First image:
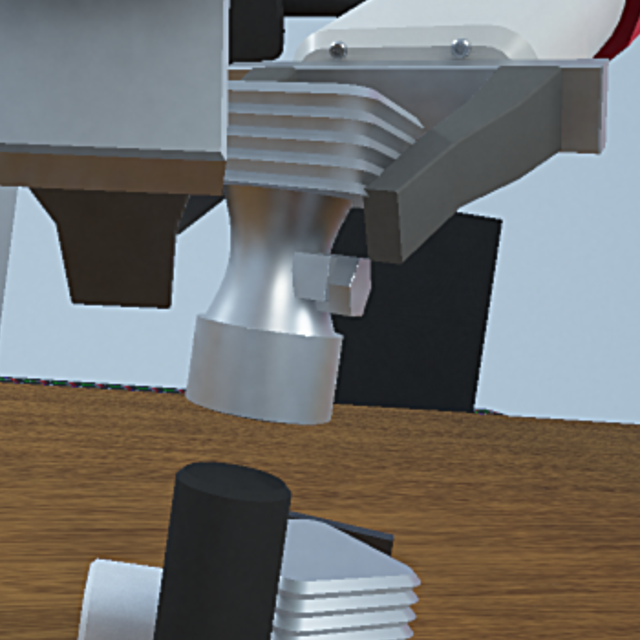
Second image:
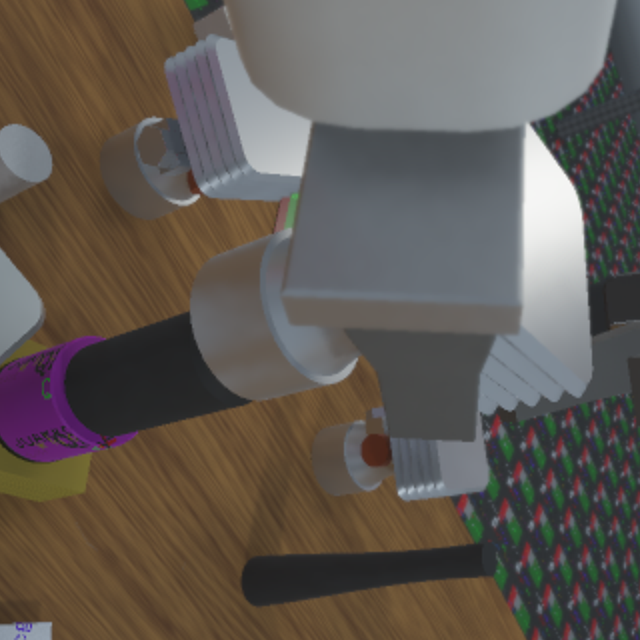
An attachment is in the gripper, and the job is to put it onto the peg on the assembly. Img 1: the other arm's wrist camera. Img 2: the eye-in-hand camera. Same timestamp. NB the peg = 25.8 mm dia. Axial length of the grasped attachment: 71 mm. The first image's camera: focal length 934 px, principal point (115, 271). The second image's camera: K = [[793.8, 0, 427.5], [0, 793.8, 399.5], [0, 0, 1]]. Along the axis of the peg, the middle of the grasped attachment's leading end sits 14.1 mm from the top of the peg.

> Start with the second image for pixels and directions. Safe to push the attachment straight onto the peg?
Not yet. Move the attachment 5 mm toward the bottom of the picture and 10 mm to the far side. Then push it straight on.
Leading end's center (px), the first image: (257, 407)
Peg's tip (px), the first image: (234, 475)
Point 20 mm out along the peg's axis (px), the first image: (246, 387)
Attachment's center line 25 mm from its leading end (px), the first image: (272, 300)
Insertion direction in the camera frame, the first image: [-0.13, 0.99, 0.04]
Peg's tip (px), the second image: (235, 352)
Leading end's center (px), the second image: (247, 326)
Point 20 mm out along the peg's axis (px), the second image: (299, 334)
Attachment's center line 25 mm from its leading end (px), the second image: (336, 299)
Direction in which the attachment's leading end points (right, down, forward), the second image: [-0.85, 0.18, 0.49]
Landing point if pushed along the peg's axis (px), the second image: (201, 340)
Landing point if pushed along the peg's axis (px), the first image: (248, 467)
